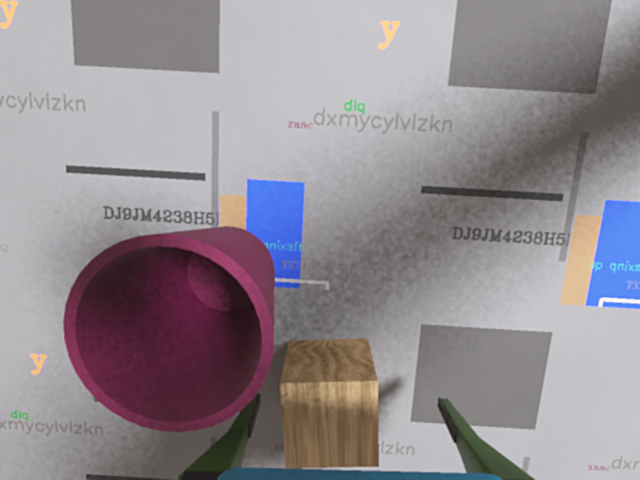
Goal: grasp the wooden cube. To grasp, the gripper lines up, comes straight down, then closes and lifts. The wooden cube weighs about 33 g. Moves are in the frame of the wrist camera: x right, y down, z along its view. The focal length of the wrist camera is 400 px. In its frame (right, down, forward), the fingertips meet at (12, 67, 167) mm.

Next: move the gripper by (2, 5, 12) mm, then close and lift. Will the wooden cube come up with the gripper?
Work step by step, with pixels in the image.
Open fingertips: (269, 397) and (434, 400)
Their height above the table: 18 mm
Way in: clear.
The fingers overlap it by 20 mm from their tips.
Width at the pads: 37 mm
Once gripped, the pads press on it head-on.
Weight: about 33 g
Center of mass: (330, 398), 1 mm horizontally from the middle of where it's gripped
The pads can hold that.
Answer: Yes.
